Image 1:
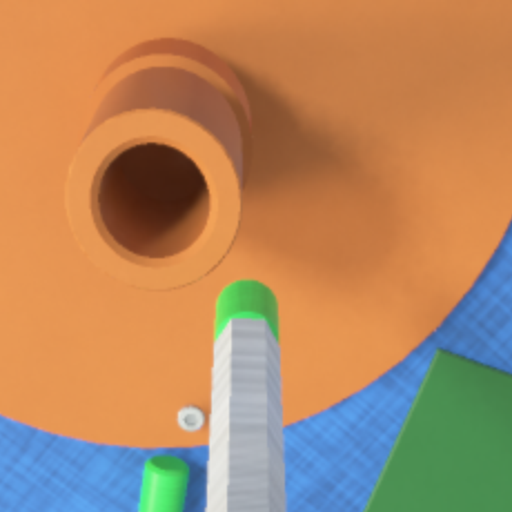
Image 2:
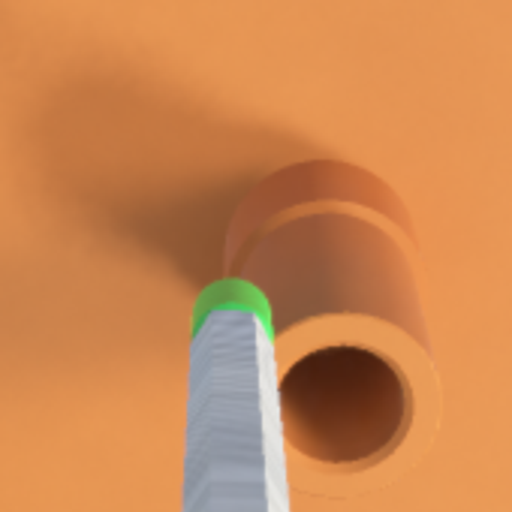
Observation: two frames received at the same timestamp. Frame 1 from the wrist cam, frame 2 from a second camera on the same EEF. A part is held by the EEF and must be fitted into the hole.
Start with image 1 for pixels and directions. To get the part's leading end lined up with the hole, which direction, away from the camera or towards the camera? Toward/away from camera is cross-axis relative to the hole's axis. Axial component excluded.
towards

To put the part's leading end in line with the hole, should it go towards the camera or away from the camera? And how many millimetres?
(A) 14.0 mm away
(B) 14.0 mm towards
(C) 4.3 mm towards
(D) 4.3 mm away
B

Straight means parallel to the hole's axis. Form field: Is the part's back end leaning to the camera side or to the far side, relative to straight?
The back end leans 7° to the far side.

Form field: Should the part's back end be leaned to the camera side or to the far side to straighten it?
The back end should be leaned 7° to the camera side.

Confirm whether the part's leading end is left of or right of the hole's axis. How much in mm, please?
16.7 mm right

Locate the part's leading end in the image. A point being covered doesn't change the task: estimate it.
[247, 306]

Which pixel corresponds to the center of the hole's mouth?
[154, 203]

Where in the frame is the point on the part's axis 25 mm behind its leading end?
[246, 378]

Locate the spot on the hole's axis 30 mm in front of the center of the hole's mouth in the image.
[142, 257]

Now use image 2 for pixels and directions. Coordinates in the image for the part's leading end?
[231, 314]

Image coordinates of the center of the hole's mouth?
[340, 409]

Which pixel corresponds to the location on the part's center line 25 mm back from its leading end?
[232, 372]

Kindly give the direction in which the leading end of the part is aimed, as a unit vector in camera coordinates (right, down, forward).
[-0.02, -0.40, 0.91]

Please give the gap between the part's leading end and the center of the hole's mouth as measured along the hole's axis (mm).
3.6

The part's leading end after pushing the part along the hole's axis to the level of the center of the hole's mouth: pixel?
[231, 304]

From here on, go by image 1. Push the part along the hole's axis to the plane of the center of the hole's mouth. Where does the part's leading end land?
[247, 299]

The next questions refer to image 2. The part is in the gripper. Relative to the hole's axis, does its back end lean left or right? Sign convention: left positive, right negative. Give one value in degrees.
-1

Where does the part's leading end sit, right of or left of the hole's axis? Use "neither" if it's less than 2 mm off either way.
left
